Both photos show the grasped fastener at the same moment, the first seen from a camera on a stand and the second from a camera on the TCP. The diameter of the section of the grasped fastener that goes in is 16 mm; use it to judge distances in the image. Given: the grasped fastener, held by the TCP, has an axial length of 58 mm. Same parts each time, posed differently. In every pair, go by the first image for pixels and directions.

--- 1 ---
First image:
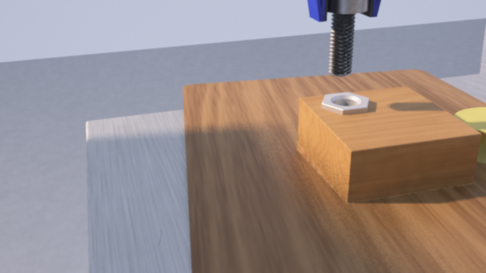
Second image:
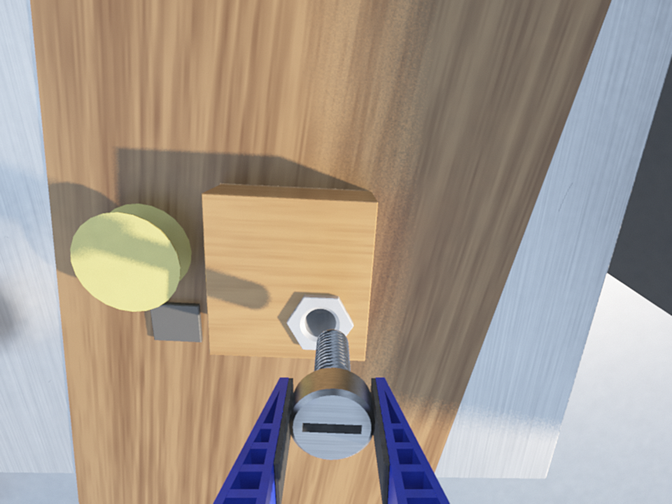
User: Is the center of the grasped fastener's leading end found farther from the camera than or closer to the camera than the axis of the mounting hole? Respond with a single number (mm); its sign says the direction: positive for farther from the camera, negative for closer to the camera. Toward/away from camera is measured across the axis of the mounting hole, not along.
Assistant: -4
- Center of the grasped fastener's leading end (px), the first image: [339, 73]

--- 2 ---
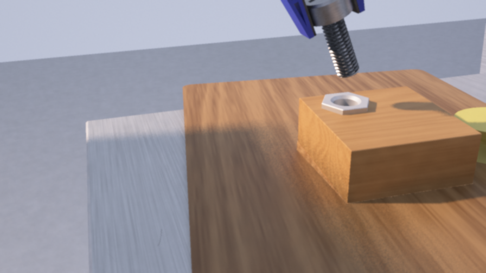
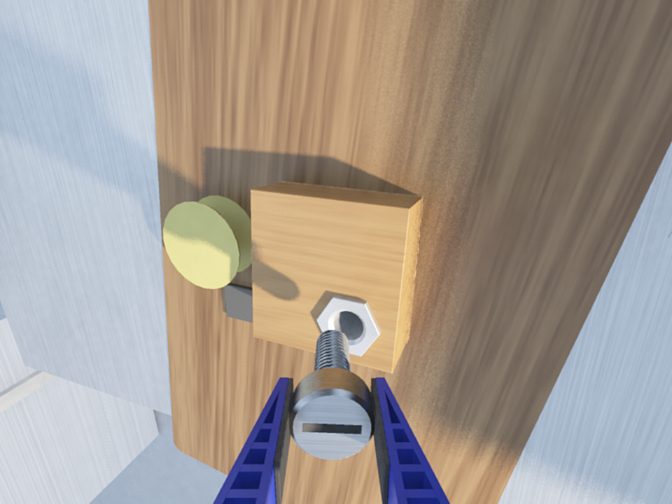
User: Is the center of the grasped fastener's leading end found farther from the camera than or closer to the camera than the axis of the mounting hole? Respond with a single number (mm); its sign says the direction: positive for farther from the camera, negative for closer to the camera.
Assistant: -2
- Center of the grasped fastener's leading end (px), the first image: [348, 72]

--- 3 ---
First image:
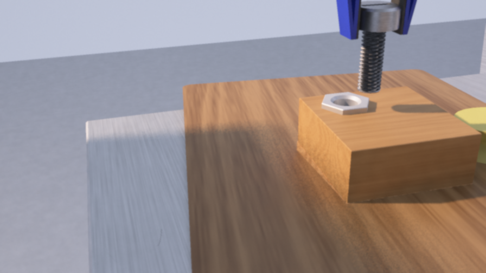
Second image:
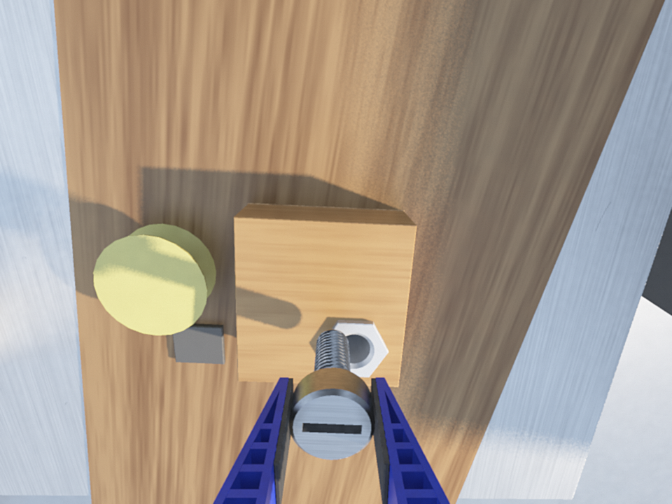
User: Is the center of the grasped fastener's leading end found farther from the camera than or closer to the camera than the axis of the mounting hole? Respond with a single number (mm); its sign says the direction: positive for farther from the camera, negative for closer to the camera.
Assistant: -4
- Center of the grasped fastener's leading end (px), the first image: [368, 89]

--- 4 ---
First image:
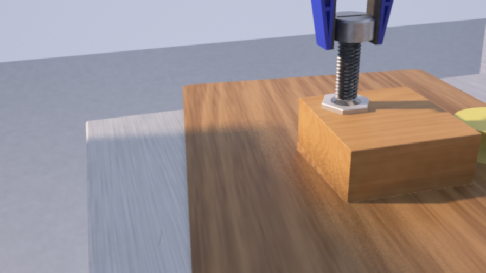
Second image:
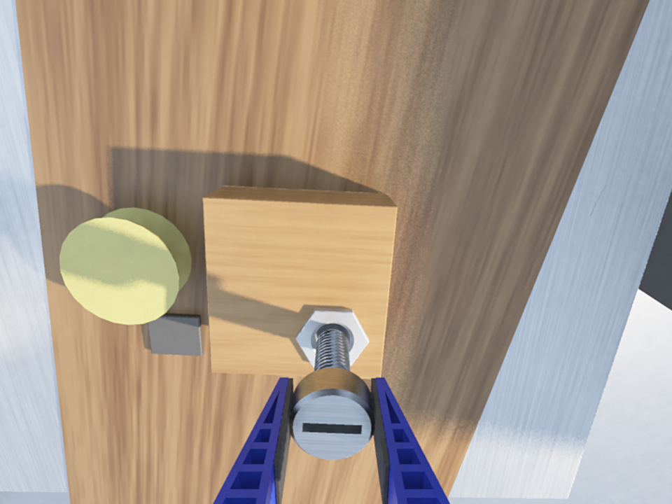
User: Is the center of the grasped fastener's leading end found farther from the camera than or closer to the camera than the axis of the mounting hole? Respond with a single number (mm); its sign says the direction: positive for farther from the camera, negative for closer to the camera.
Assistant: 0
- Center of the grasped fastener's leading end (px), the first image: [345, 97]

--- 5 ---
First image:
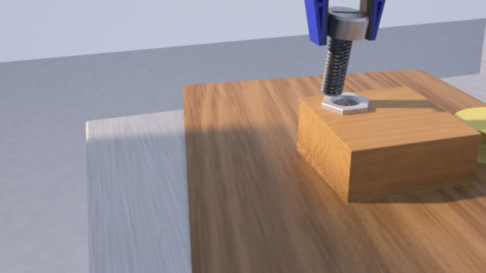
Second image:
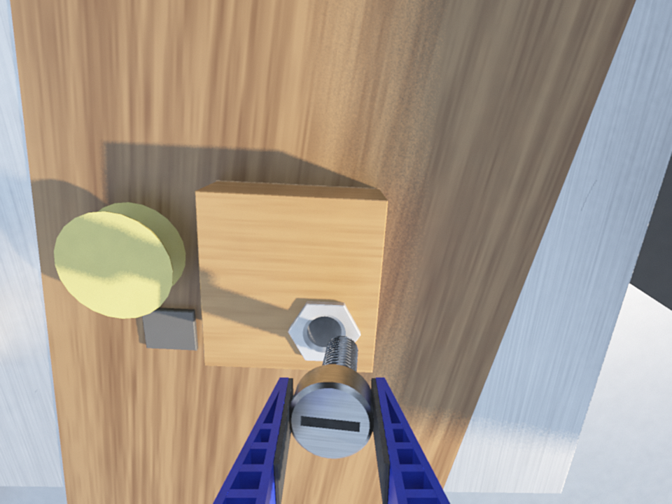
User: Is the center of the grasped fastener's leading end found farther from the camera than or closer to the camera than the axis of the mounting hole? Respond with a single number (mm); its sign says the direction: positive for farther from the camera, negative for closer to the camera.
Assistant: 1
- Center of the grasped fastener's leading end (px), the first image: [330, 92]

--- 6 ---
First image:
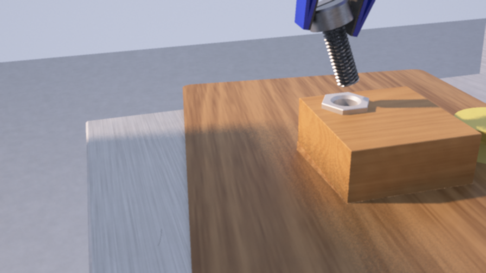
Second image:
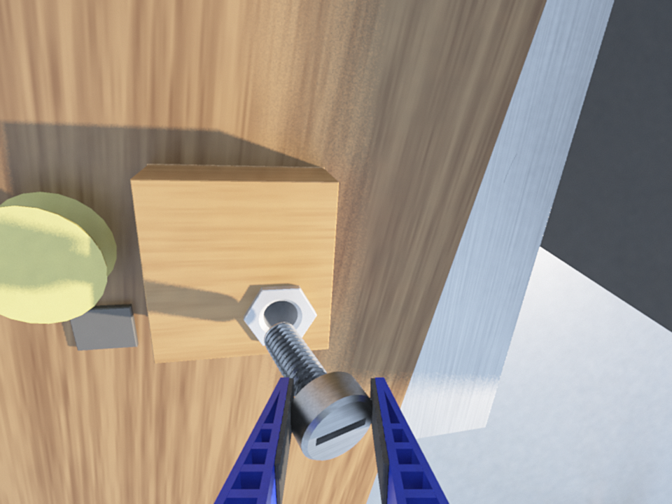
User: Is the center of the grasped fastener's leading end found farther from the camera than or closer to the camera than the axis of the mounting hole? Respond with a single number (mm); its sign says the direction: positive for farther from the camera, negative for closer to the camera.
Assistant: 2
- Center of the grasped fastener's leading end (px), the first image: [348, 82]
